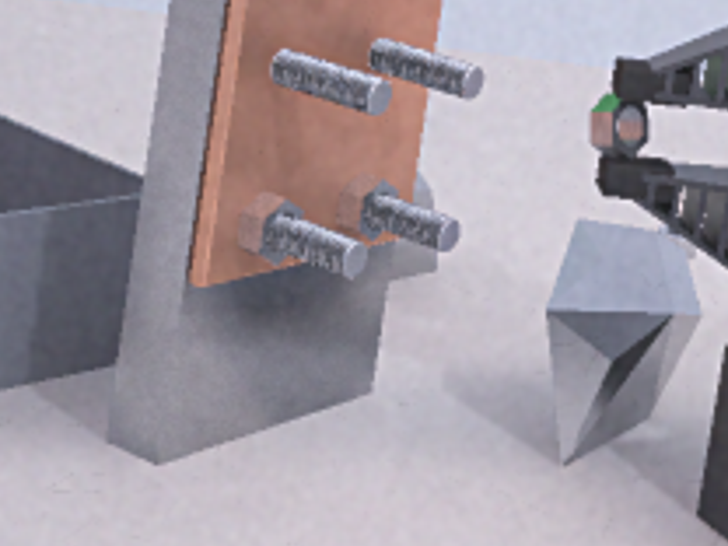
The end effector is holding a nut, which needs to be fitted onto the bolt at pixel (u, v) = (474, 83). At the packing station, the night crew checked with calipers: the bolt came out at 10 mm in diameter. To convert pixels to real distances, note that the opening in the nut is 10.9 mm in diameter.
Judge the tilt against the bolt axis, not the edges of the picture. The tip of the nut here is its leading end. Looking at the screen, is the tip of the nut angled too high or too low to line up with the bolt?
Too low
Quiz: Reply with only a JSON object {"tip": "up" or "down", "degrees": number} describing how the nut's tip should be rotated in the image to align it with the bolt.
{"tip": "up", "degrees": 13}
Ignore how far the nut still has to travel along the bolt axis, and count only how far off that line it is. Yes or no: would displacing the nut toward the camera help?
Yes
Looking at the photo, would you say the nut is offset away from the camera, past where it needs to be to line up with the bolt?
Yes
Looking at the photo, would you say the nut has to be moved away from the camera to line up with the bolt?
No
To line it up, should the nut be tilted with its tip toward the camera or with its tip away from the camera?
Tilt it 11° with its tip toward the camera.
